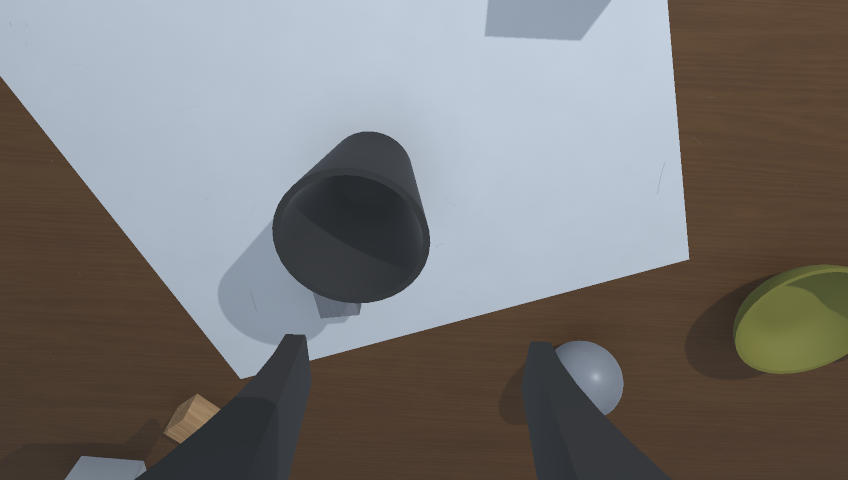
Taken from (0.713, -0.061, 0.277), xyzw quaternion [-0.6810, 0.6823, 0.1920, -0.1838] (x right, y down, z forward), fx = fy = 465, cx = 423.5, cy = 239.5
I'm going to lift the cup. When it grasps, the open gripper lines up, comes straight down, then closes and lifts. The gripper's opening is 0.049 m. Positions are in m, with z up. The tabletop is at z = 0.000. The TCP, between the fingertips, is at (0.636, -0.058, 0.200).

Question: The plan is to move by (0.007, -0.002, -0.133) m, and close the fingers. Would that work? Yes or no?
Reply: No

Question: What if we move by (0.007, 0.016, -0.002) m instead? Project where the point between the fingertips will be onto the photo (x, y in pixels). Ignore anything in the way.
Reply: (344, 332)

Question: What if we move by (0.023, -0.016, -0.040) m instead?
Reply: (476, 195)

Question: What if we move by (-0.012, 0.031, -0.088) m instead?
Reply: (346, 221)

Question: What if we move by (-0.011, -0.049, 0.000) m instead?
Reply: (625, 395)
